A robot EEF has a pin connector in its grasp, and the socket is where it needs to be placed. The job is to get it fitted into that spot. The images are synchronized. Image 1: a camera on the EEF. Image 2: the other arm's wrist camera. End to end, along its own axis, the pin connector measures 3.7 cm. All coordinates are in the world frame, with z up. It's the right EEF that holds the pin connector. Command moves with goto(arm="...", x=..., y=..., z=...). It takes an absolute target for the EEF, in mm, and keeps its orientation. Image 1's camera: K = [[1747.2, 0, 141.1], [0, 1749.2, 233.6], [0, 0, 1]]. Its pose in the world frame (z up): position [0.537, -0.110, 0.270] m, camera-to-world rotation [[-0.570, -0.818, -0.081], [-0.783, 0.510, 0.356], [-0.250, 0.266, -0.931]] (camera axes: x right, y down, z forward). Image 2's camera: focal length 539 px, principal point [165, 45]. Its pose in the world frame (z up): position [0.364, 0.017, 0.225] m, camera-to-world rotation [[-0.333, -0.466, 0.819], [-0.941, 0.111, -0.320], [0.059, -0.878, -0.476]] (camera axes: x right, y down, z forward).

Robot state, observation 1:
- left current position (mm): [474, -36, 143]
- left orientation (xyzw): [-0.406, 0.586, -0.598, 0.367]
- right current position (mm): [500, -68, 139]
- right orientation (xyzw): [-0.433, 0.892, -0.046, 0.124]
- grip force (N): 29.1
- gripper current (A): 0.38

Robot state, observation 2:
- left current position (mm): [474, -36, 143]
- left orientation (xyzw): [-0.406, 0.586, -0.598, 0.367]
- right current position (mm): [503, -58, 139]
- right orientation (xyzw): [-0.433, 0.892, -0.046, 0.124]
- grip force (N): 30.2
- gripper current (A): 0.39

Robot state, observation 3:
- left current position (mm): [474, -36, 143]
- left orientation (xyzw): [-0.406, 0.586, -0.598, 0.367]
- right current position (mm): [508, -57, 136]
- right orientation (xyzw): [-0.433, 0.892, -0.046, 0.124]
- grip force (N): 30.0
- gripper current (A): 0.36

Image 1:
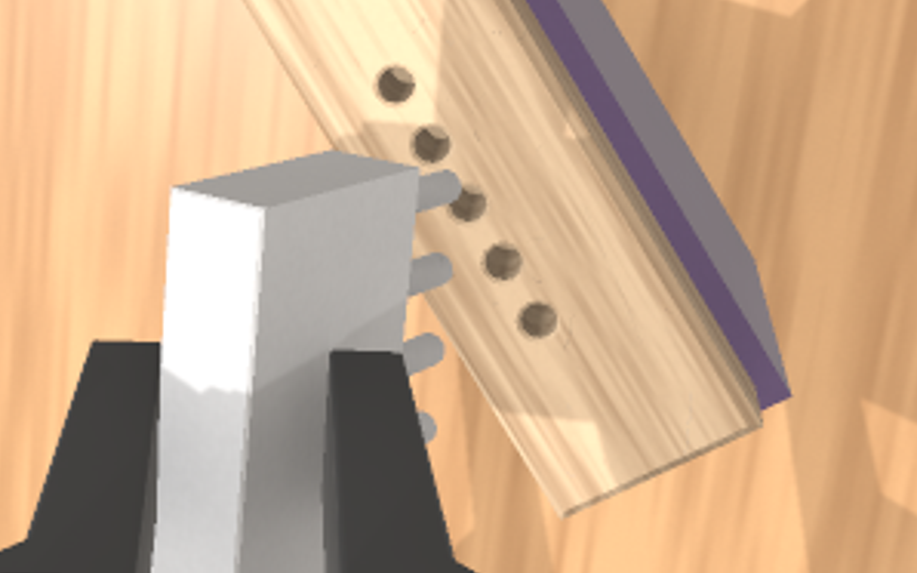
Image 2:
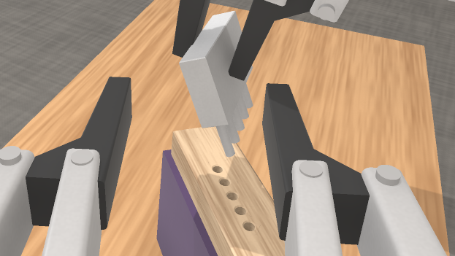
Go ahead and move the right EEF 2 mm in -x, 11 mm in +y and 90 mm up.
goto(arm="right", x=506, y=-46, z=226)
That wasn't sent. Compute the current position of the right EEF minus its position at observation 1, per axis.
[8, 11, -3]
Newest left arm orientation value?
[-0.406, 0.586, -0.598, 0.367]
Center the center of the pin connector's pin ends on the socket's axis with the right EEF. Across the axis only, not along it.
goto(arm="right", x=512, y=-60, z=136)
